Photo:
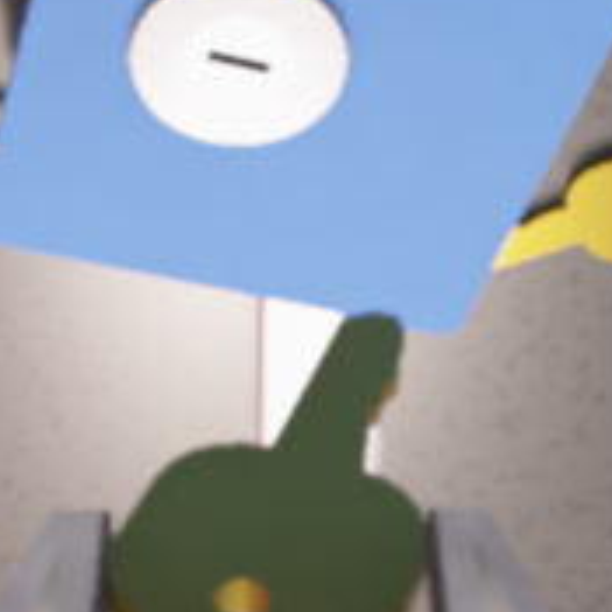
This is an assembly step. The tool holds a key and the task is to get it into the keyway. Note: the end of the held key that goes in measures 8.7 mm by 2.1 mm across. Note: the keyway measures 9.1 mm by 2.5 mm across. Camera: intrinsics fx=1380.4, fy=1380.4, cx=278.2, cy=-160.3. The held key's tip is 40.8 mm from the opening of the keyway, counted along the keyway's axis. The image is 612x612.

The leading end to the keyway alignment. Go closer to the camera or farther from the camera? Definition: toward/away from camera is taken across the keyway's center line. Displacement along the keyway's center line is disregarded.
closer
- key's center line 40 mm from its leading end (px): (266, 565)
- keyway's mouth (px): (238, 61)
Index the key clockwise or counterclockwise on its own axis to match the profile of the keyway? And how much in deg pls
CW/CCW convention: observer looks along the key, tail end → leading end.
clockwise, 17 deg
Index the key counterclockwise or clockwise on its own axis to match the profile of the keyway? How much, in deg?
clockwise, 17 deg
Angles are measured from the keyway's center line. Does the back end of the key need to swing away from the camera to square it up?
Yes
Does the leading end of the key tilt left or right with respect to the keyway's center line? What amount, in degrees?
right, 18 deg
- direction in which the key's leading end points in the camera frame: [0.31, -0.16, 0.94]
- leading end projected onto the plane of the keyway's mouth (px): (361, 74)
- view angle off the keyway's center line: 39 deg
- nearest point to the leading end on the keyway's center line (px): (232, 308)
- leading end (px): (385, 321)
